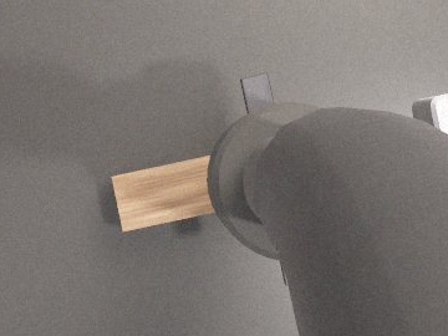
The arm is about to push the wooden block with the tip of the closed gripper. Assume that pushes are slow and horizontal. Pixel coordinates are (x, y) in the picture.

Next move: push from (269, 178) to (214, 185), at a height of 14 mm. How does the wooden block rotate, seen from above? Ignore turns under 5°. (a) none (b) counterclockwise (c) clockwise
a
